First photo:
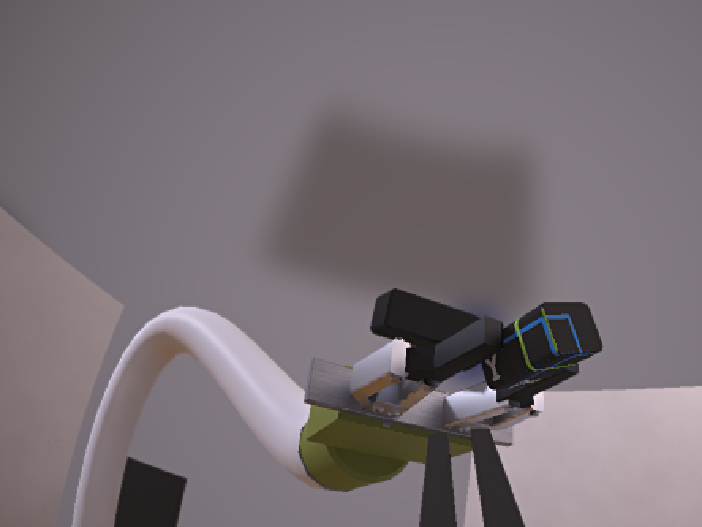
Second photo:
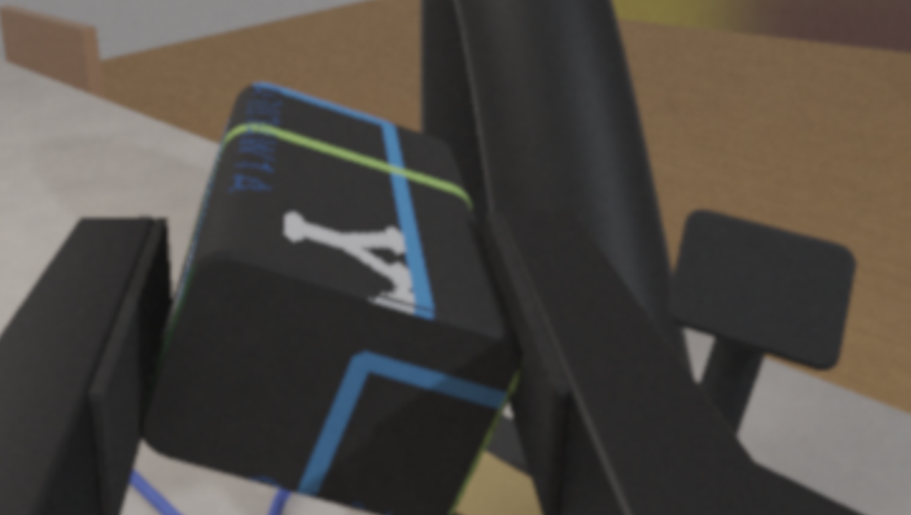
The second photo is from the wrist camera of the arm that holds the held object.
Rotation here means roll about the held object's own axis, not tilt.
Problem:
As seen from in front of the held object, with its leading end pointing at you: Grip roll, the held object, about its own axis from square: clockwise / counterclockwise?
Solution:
Counterclockwise
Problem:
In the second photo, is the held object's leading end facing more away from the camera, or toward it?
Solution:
Away
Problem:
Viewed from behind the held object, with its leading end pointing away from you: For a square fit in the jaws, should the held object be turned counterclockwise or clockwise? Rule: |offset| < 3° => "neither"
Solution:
Counterclockwise
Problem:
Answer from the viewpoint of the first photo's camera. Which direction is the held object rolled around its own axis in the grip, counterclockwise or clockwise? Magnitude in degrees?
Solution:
Counterclockwise, 20°
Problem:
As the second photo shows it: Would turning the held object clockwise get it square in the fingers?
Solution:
No
